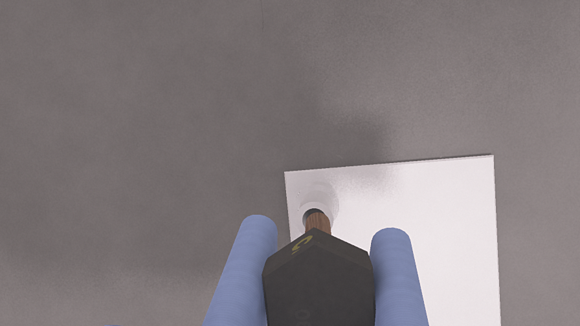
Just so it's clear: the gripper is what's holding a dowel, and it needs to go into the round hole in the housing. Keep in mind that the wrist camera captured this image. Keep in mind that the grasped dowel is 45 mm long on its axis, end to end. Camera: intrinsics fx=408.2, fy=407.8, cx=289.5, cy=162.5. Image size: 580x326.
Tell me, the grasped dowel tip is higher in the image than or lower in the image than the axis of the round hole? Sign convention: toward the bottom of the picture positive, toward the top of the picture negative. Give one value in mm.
-0.8

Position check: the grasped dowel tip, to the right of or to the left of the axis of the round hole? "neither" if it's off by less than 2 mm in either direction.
neither

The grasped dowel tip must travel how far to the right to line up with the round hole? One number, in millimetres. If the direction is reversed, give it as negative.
-1.3

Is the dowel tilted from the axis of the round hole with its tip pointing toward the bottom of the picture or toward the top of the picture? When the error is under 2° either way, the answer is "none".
up

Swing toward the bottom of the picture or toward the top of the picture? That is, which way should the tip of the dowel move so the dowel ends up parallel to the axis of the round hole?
down

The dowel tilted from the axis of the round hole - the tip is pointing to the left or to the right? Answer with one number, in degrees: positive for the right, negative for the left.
-3

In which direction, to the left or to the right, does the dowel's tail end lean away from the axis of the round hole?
right

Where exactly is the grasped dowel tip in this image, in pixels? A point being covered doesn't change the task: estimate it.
(317, 224)

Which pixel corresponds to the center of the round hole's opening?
(314, 220)

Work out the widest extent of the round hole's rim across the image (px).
25 px

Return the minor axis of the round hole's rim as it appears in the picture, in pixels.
24 px

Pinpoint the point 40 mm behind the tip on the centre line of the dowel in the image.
(319, 289)

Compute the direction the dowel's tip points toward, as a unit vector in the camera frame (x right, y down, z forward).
[0.06, -0.16, 0.99]

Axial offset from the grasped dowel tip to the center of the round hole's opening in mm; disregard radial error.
Can't tell exactly when looking along the axis: probably 0 to 10 mm. A look from the side would help.

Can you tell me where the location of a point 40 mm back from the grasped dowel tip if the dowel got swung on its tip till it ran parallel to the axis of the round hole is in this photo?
(309, 280)

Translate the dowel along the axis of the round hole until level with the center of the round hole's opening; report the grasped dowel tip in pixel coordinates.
(318, 217)
